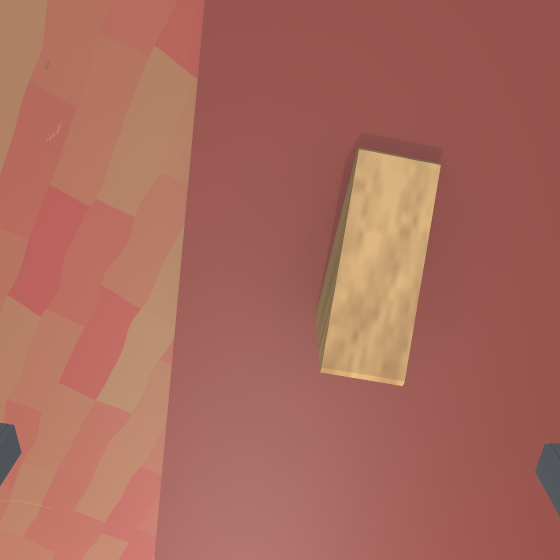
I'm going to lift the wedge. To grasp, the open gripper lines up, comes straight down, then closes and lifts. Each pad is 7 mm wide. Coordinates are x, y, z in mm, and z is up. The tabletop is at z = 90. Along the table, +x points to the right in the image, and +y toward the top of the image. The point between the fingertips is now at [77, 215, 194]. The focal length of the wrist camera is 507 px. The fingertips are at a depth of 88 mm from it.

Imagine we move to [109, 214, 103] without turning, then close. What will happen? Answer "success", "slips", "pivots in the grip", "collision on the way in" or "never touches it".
success

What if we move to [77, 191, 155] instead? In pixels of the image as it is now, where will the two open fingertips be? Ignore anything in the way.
[112, 398] and [452, 410]
